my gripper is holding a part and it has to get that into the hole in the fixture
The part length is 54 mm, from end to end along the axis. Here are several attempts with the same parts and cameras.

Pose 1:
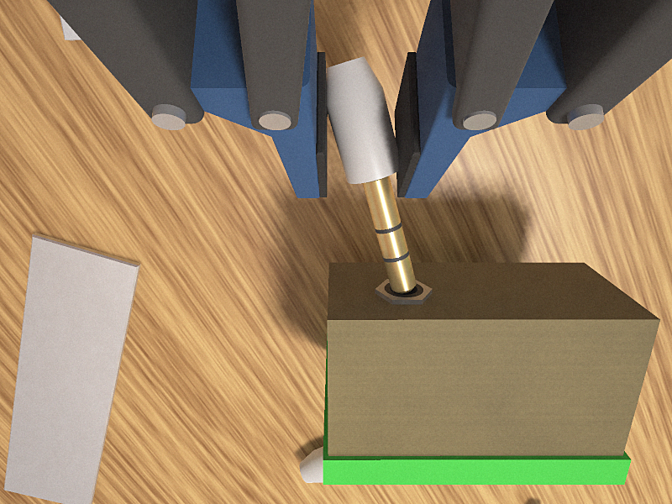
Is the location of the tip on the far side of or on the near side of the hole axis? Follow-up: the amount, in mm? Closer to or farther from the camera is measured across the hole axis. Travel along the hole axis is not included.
1.6 mm to the near side
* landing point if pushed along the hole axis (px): [404, 291]
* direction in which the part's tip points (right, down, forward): [0.28, 0.90, 0.34]

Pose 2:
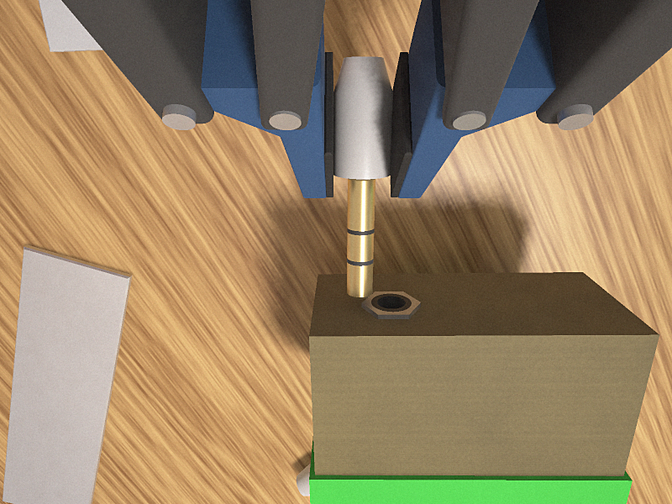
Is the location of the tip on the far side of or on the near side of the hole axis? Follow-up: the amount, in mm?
1.1 mm to the far side
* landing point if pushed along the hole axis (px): [359, 299]
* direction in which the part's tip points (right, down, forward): [0.00, 0.95, 0.32]

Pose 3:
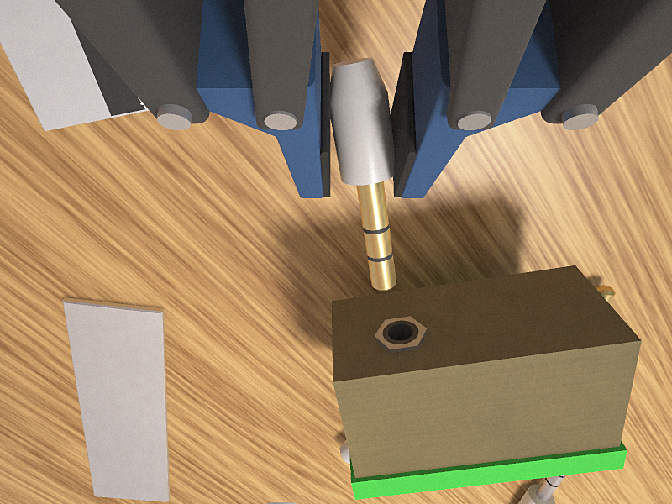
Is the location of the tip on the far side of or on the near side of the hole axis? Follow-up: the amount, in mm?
0.1 mm to the near side
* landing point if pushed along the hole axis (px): [391, 333]
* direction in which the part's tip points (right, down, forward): [0.17, 0.88, 0.45]
